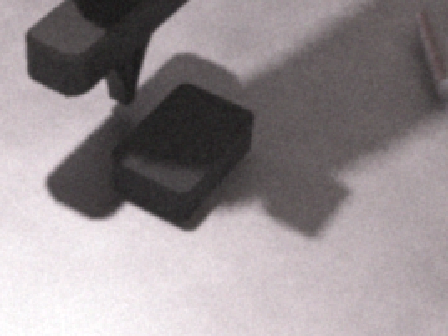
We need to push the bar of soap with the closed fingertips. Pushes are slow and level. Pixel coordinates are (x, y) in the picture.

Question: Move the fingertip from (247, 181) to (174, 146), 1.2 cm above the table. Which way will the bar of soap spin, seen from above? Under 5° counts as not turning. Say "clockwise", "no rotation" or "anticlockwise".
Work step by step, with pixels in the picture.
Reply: In the picture, it goes mostly left.
The center of mass is at (183, 150).
The push's line passes through the center of mass.
Pushing left, through the center of mass, slides it with almost no turn.
Answer: no rotation
